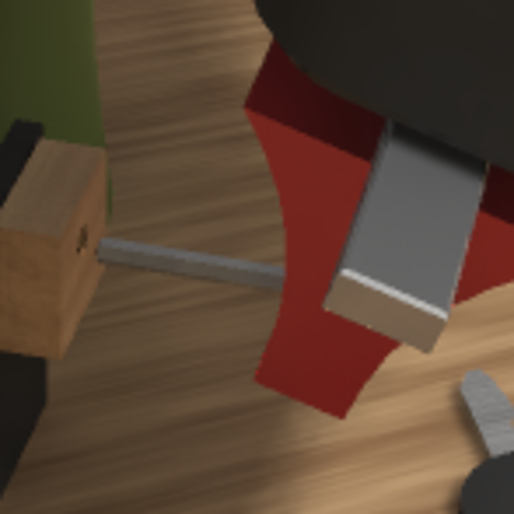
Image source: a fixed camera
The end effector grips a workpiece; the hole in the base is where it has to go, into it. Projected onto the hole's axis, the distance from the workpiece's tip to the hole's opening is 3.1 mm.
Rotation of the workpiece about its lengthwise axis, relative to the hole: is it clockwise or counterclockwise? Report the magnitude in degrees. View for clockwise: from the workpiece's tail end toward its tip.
Can't tell exactly from this view: somewhere between 42° clockwise and 17° counterclockwise. A closer look or another angle would help.
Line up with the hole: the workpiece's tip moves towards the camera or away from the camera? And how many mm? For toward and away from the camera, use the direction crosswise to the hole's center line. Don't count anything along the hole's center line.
3 mm away
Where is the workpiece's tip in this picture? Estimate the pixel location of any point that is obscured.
(99, 249)
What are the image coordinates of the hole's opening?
(82, 240)
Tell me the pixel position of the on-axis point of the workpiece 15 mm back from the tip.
(207, 267)
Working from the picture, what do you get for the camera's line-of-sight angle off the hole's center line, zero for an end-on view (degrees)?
76
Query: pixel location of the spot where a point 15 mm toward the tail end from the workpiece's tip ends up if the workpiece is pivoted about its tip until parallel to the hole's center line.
(207, 267)
